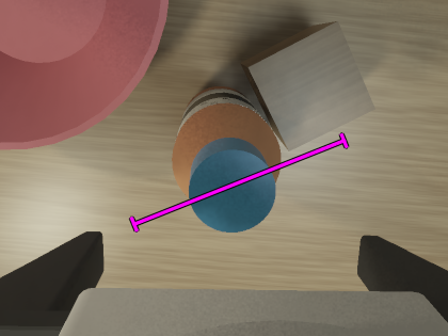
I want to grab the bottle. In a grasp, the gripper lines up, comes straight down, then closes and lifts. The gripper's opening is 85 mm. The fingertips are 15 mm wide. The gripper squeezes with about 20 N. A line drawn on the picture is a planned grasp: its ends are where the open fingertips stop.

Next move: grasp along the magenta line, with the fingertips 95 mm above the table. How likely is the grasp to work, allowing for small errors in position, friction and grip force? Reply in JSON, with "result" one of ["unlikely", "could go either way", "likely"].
{"result": "likely"}
